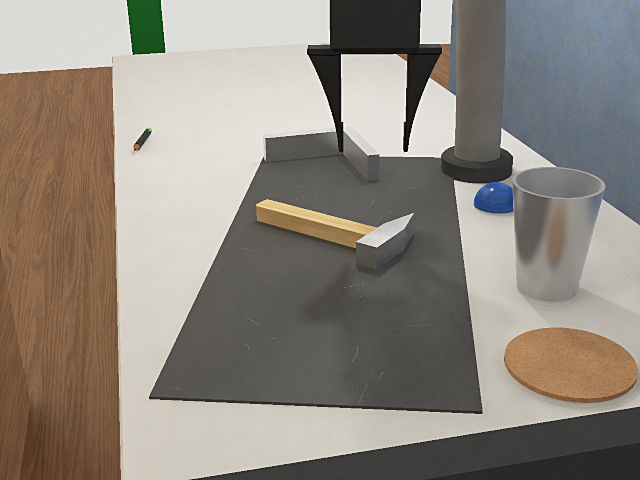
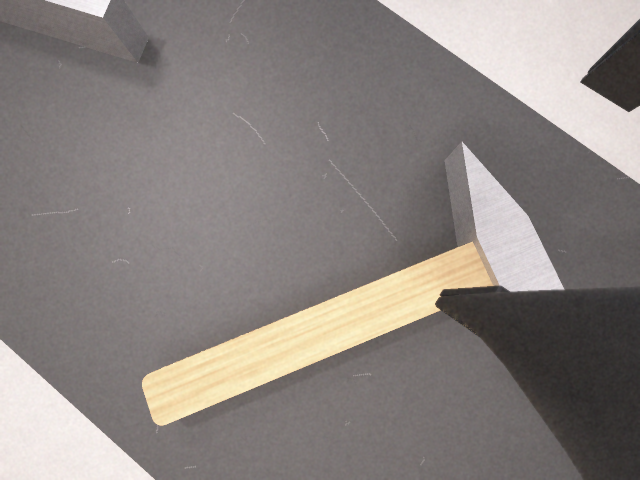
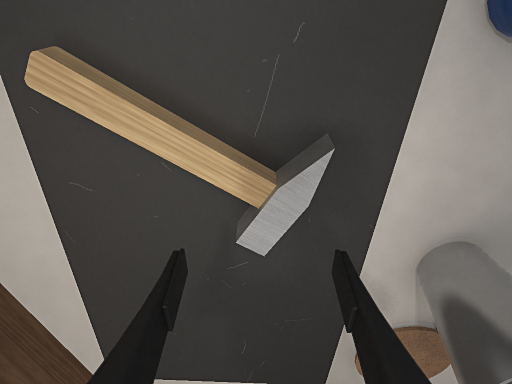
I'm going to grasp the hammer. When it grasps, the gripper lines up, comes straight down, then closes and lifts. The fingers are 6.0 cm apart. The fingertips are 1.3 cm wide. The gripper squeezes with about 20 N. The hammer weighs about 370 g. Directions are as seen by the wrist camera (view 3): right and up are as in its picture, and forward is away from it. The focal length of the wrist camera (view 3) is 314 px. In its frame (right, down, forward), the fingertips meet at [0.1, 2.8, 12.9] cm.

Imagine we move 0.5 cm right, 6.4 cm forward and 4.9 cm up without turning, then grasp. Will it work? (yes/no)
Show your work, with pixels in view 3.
Open fingertips: [217, 158] and [315, 158]
Their height above the table: 1.9 cm
Way in: a finger hits the hammer at [316, 160].
Answer: no
